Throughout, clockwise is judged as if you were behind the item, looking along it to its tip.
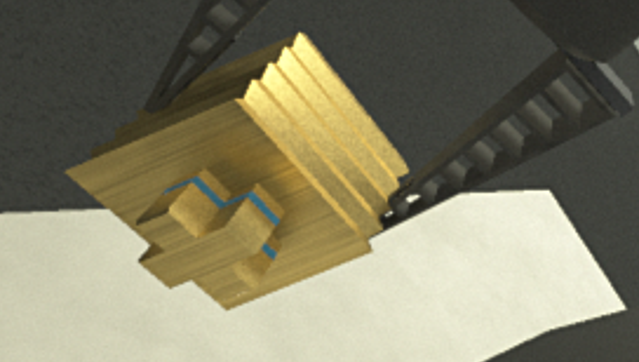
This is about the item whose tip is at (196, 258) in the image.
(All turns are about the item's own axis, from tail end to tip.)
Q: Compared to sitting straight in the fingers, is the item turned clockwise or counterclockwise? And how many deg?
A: Counterclockwise, 15 degrees
